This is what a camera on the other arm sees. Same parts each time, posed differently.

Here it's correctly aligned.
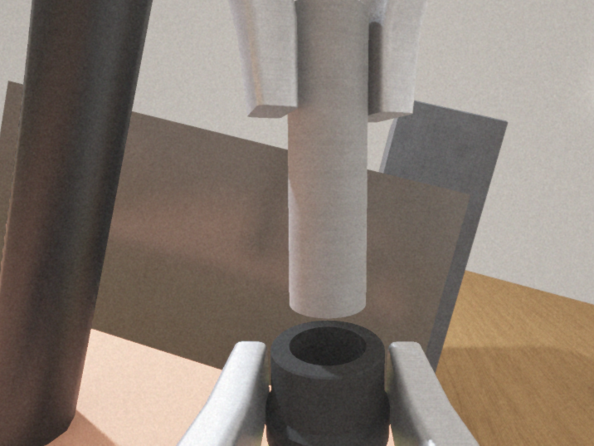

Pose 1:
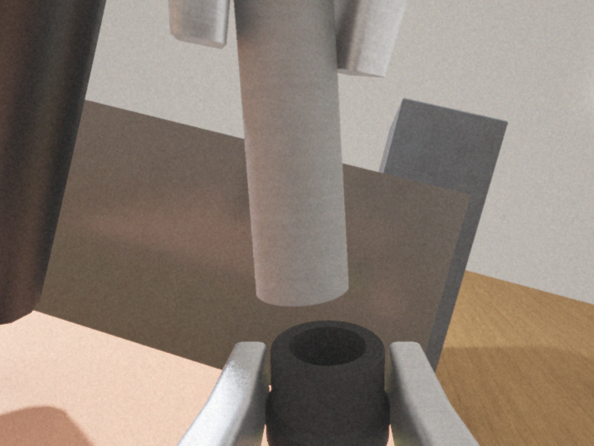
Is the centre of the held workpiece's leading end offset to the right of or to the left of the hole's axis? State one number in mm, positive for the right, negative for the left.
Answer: -6

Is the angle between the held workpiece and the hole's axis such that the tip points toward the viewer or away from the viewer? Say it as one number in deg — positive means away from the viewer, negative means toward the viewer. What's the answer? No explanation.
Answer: 0

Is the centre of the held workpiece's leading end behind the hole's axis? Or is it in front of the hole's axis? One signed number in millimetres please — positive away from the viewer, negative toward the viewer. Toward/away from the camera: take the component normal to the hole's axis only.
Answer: -14
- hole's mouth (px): [327, 344]
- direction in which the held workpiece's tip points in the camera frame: [0.06, 0.99, 0.10]

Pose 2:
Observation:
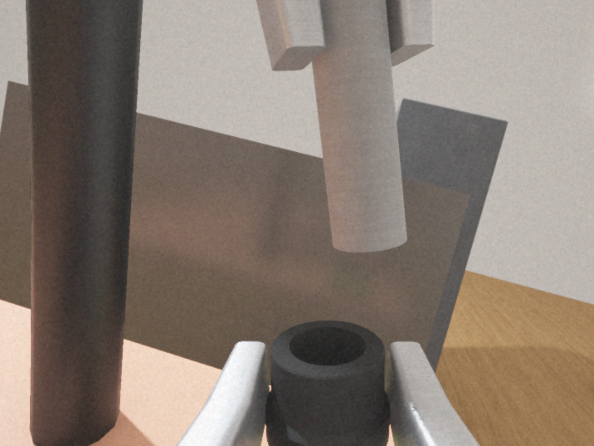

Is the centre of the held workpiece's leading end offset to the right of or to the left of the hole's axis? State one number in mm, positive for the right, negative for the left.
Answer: 11

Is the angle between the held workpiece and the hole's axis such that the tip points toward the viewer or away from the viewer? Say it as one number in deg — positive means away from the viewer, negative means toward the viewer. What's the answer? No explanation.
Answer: 2

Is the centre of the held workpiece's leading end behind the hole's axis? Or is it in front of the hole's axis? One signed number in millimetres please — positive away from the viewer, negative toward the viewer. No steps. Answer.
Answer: 6
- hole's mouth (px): [327, 344]
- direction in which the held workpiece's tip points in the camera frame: [0.11, 0.99, 0.12]

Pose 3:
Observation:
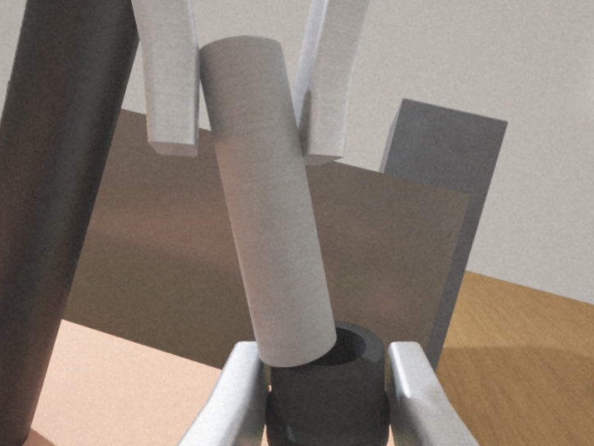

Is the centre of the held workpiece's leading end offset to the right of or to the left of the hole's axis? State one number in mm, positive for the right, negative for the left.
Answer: -8

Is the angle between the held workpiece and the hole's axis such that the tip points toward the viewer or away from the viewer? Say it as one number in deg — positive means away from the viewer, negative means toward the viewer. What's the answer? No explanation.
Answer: 1

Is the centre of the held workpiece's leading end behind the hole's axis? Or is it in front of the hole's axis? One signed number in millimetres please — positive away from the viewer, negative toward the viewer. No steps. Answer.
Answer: -3
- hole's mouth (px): [327, 344]
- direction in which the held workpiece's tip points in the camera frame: [0.18, 0.98, 0.11]

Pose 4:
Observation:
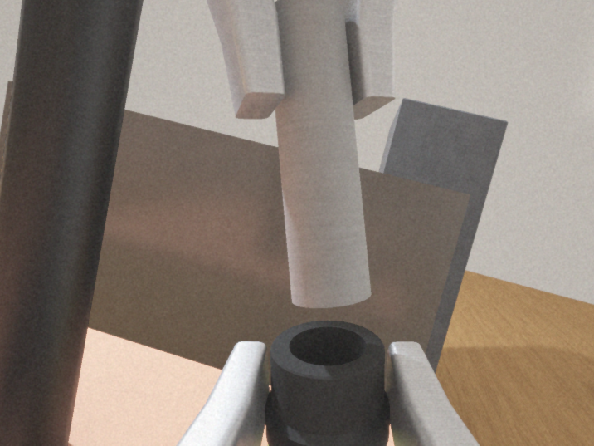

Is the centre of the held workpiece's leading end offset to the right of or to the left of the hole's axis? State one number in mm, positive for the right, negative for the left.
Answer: 1

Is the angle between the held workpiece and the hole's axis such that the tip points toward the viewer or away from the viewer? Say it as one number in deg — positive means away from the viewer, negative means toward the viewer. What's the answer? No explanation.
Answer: -7

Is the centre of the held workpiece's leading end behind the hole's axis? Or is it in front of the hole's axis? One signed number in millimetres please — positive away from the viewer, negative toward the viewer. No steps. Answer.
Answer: -3
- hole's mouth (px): [327, 344]
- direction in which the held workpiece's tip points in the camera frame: [0.09, 1.00, -0.03]

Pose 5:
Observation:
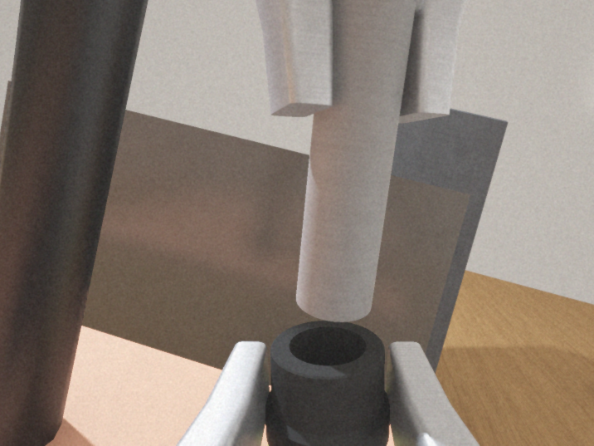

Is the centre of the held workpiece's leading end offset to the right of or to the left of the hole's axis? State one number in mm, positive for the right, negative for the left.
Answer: 2

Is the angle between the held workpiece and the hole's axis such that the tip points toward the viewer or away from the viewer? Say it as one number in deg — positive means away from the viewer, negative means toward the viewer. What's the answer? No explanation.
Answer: 7

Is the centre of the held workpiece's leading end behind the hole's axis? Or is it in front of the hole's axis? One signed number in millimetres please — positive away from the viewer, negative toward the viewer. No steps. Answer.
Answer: 1
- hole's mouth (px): [327, 344]
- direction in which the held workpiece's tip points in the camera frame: [-0.11, 0.97, 0.22]
